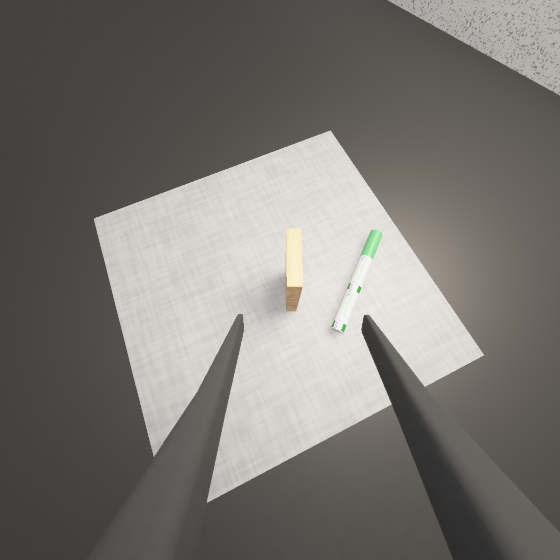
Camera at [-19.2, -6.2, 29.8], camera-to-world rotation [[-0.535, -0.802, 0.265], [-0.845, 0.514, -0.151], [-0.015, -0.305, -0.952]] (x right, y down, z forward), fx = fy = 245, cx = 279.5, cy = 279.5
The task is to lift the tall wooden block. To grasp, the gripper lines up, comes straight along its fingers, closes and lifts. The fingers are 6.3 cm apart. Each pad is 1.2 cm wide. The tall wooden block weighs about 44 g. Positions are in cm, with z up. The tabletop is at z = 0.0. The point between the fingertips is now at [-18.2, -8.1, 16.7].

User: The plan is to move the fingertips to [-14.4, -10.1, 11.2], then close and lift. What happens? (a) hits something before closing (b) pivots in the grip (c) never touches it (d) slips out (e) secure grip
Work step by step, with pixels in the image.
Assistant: Open fingertips: [252, 276] and [331, 277]
Their height above the table: 11.2 cm
Way in: clear.
The fingers overlap it by 0.2 cm from their tips.
They meet a corner or a slope.
That's too steep for friction to hold.
Answer: d

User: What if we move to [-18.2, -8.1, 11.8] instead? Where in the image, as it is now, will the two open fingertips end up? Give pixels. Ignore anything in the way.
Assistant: [254, 331] and [341, 332]

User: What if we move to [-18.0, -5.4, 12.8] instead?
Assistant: [217, 348] and [311, 349]

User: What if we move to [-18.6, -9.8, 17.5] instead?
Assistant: [273, 308] and [398, 309]

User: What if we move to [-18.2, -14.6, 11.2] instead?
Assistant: [326, 287] and [406, 287]
